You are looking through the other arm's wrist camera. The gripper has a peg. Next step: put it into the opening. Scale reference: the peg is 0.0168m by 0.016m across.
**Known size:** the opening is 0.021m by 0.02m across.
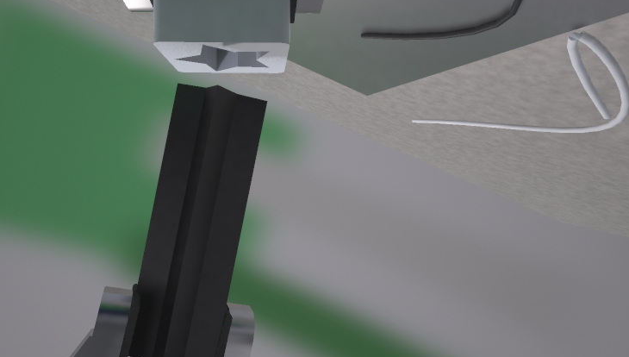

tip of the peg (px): [224, 94]
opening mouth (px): [226, 59]
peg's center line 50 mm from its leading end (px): [172, 352]
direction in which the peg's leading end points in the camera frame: [0.20, -0.98, -0.01]
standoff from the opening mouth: 9 mm
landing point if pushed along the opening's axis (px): [224, 49]
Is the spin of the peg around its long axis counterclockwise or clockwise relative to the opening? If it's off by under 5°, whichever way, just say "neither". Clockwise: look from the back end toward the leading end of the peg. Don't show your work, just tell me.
clockwise
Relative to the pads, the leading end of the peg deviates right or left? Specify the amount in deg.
left, 2°
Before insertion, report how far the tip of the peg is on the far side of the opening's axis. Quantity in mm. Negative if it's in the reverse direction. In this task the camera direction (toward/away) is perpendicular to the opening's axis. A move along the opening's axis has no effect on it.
-7
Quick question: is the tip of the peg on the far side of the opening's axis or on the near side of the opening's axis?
near side
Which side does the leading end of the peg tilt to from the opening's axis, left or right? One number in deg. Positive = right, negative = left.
11
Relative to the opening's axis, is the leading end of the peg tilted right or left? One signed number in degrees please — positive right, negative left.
11
